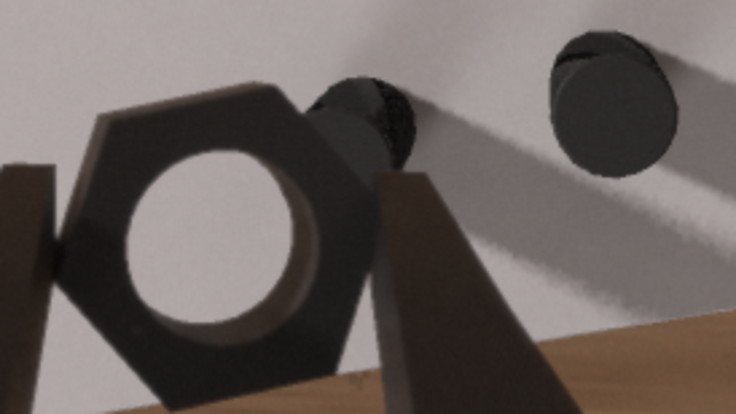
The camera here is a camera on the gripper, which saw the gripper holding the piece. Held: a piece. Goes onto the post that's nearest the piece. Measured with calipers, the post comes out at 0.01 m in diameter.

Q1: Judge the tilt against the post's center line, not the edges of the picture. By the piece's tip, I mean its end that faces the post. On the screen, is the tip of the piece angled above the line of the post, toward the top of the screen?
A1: No

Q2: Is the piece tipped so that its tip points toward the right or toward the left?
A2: Its tip points toward the left.

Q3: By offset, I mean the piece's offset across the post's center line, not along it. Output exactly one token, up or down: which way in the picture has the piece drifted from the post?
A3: up

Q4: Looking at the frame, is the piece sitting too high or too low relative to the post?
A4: Too high

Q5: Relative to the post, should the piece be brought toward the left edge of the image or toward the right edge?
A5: It should be brought toward the right edge.

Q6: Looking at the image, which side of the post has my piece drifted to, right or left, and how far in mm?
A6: Left, 3.0 mm

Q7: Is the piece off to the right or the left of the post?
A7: It's off to the left.
